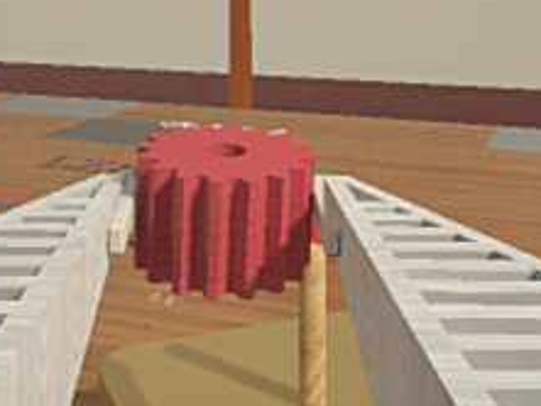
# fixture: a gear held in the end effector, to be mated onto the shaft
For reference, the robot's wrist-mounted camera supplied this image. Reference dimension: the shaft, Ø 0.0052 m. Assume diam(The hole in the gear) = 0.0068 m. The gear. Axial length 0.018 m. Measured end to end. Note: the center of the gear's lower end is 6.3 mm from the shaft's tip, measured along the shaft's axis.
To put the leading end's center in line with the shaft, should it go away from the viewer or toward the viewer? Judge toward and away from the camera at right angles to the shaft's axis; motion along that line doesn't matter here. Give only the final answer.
Away
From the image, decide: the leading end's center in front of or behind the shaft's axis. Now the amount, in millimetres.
25 mm in front
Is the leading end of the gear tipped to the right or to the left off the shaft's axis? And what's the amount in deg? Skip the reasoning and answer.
3° left
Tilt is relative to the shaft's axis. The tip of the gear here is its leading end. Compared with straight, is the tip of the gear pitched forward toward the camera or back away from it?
The tip is pitched back away from the camera.
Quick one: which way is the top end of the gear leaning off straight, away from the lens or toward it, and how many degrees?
Toward the lens, 6°
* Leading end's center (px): (221, 257)
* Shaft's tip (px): (311, 247)
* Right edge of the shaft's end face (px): (324, 247)
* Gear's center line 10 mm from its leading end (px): (224, 199)
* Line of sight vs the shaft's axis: 72°
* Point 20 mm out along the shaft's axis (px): (310, 142)
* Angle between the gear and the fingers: 85°
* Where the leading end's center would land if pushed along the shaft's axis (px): (221, 296)
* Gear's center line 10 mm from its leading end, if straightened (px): (221, 197)
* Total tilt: 7°
